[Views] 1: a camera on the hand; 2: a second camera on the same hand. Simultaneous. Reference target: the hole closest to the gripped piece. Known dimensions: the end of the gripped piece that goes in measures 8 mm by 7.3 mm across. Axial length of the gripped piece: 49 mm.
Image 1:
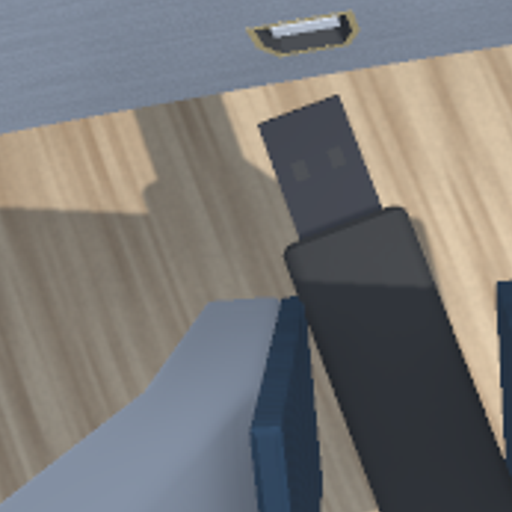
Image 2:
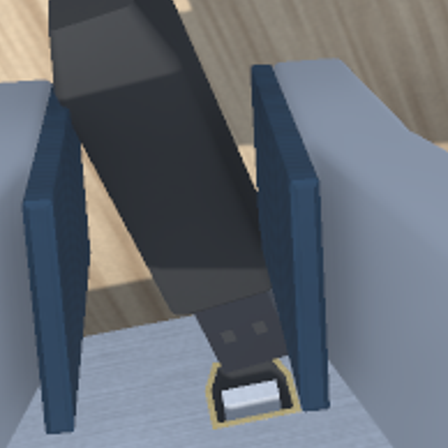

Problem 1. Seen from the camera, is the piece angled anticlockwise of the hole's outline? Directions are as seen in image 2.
No
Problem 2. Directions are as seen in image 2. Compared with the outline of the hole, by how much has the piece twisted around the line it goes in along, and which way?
Clockwise, 5°.
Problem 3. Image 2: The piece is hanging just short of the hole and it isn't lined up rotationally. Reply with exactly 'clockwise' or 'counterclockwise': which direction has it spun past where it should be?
clockwise
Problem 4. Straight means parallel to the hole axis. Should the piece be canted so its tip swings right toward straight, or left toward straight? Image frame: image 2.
Left
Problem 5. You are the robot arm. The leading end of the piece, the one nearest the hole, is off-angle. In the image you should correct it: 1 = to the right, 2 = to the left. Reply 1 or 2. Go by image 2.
2
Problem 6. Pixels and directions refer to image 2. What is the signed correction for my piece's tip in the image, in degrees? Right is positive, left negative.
-13°
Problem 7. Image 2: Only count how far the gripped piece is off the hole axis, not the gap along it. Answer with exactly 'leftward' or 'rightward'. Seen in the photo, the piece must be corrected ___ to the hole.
leftward
